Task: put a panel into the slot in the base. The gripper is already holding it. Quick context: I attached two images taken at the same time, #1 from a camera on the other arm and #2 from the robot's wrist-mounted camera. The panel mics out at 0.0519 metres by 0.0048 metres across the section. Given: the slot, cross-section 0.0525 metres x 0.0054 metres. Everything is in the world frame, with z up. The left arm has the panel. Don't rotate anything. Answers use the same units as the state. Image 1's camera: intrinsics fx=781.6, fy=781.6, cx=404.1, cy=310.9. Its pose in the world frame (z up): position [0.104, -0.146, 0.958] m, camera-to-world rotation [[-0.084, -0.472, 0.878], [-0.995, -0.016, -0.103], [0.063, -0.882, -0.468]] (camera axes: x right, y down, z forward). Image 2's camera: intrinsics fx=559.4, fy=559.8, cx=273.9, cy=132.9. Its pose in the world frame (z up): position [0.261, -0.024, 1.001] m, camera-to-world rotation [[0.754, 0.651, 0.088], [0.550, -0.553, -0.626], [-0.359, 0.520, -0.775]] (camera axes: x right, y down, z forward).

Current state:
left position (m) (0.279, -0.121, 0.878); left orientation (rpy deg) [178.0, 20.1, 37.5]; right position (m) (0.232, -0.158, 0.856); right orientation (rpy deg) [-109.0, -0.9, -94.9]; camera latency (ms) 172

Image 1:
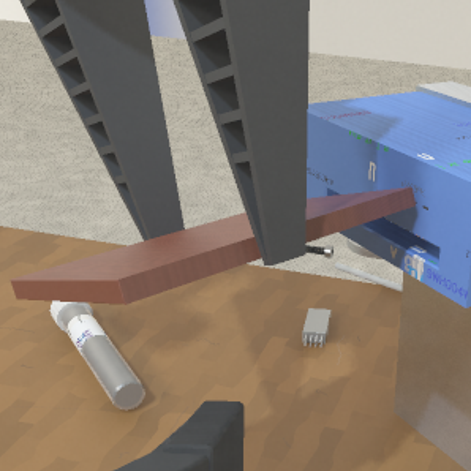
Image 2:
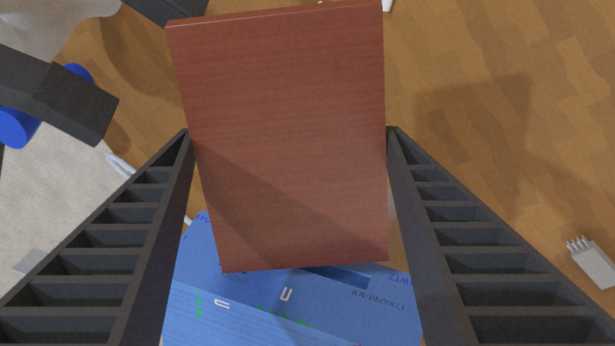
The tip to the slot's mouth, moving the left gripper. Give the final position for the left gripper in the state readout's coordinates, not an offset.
(0.278, -0.130, 0.872)
